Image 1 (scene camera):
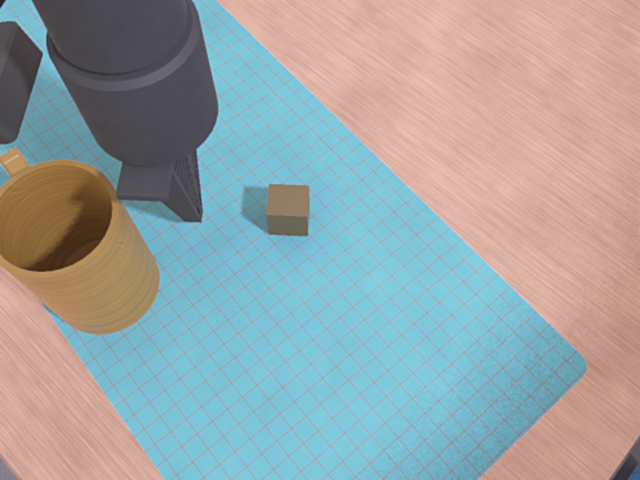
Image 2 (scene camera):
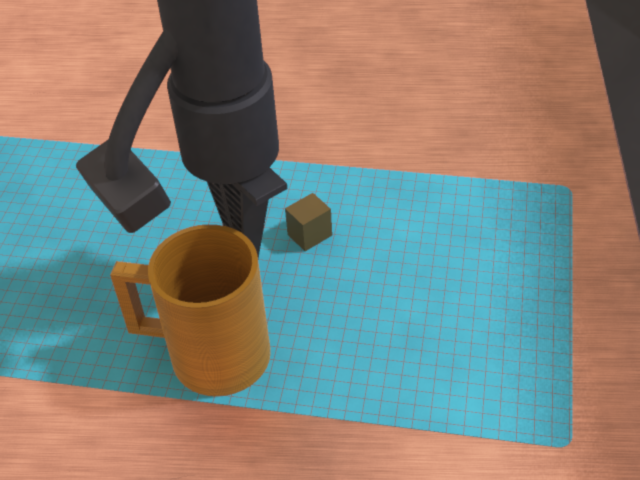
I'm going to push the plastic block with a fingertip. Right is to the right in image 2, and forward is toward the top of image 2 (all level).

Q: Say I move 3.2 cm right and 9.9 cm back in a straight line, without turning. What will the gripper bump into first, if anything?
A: The mug
